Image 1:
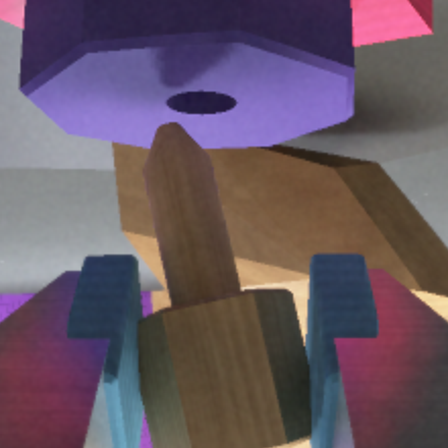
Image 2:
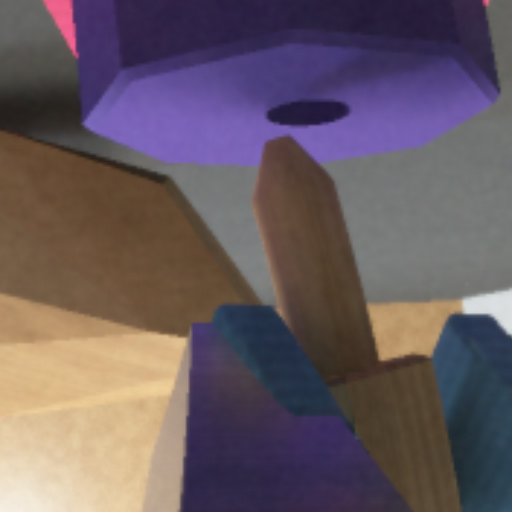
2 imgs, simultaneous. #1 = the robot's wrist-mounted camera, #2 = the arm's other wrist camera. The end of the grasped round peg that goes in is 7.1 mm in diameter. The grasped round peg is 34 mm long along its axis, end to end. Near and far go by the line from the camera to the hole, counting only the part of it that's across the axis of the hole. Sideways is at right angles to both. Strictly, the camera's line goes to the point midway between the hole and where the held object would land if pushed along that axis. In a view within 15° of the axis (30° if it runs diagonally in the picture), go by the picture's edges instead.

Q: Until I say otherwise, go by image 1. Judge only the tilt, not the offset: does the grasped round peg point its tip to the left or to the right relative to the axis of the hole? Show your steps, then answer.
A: Tip at (168, 126)
30 mm back along its center line: (233, 416)
If it were straight, that would be at (166, 423)
The difference has a component of 66.4 px to the right
At about 10.22 px/mm, that's 66.4 / 10.22 = 6.5 mm
Its rear end leans asin(6.5 / 30) = 13° that way, so its tip points to the left
Answer: Left

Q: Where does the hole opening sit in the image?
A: (201, 103)

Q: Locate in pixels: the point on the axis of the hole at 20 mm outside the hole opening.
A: (200, 295)

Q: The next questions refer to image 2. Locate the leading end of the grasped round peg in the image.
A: (277, 139)

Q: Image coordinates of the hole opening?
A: (308, 113)

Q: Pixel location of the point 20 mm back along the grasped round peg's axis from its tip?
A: (341, 387)

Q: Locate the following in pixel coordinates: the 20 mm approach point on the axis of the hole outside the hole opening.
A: (328, 360)

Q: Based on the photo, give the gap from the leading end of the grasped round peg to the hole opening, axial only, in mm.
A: 2.5 mm

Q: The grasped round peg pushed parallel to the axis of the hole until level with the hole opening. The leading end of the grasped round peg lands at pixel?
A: (274, 109)

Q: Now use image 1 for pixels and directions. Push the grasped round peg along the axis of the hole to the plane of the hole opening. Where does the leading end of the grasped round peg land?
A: (168, 103)
